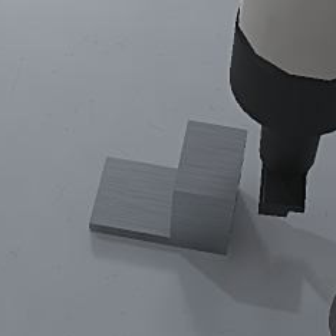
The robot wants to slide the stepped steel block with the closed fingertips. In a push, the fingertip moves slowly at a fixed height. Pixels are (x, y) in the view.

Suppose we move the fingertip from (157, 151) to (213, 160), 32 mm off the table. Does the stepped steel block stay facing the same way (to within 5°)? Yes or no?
No
